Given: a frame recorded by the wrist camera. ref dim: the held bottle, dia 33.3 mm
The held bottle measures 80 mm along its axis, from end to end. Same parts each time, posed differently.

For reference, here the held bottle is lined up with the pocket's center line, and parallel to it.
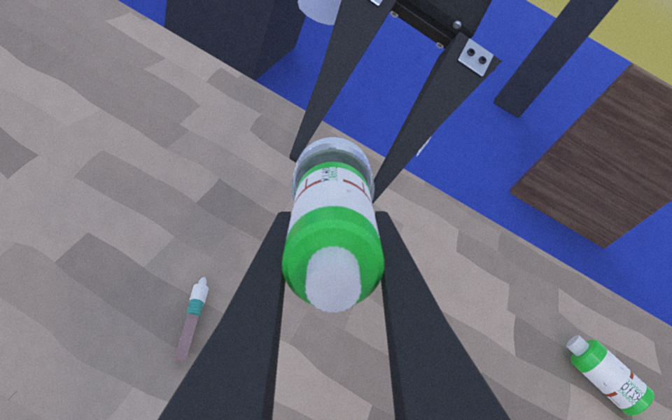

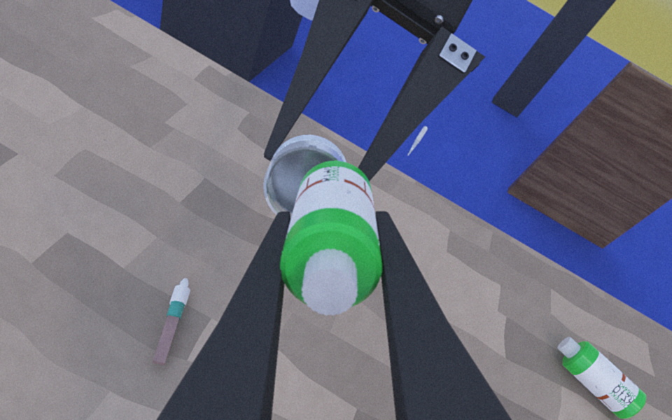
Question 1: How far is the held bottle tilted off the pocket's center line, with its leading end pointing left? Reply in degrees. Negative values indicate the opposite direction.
-2
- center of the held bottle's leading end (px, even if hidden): (335, 194)

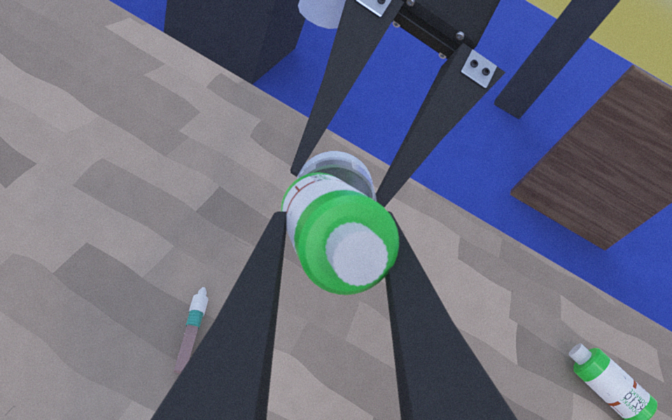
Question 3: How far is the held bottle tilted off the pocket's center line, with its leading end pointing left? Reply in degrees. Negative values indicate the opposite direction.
11
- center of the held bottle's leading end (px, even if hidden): (316, 208)
